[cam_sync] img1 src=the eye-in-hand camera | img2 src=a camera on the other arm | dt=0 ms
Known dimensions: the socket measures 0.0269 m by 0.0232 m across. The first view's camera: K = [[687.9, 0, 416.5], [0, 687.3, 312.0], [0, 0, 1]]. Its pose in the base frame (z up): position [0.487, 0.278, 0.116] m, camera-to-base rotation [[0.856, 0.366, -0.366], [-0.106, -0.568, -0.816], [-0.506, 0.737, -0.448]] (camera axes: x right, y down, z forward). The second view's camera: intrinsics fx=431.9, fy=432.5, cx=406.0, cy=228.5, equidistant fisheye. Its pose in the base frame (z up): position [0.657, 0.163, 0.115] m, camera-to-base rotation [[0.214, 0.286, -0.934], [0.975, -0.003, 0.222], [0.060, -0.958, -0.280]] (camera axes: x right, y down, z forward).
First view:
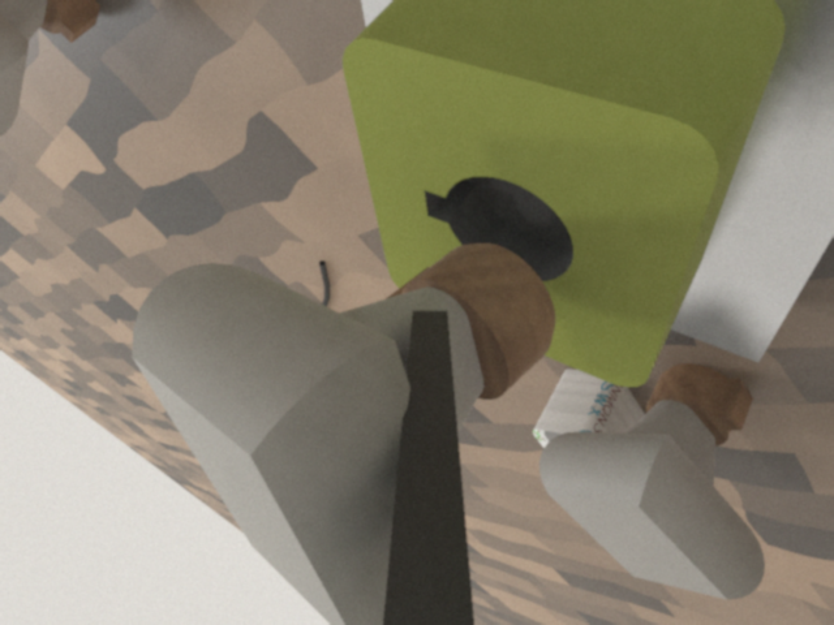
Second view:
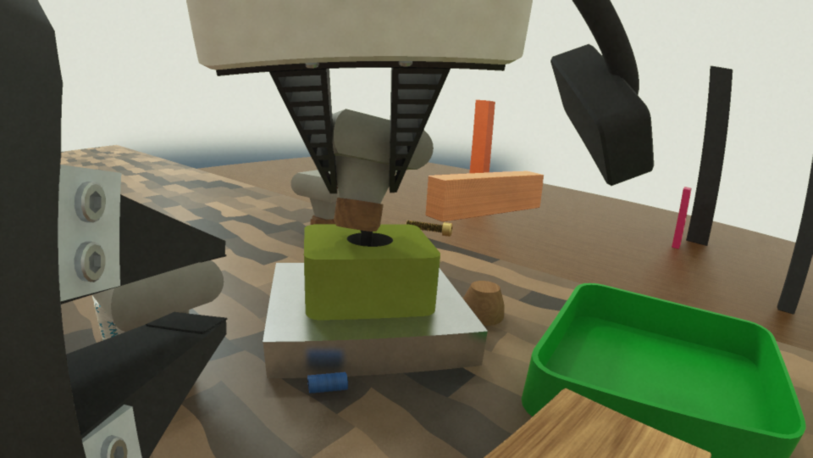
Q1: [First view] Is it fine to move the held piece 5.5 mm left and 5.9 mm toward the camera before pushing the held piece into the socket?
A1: No. Swing the held piece's back end 15 degrees right and 3 degrees away from the camera, pivoting on its leading end. Turn it 17 degrees clockwise, as seen from its back end. Then make that move, and slide it straight in.
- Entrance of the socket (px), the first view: (506, 232)
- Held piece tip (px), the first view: (506, 295)
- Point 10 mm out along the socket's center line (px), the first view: (477, 275)
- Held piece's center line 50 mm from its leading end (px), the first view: (266, 499)
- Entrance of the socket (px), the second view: (369, 239)
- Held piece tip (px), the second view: (356, 228)
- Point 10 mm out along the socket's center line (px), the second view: (370, 219)
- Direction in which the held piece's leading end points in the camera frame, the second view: [-0.15, 0.99, 0.03]
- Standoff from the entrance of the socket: 6.5 mm
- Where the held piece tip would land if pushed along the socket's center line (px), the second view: (355, 241)
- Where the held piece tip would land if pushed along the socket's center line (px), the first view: (523, 267)

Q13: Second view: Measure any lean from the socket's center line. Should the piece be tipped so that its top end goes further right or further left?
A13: left

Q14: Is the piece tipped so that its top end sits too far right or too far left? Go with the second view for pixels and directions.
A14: right

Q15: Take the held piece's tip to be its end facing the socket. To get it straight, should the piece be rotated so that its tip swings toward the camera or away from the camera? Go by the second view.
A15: Away from the camera
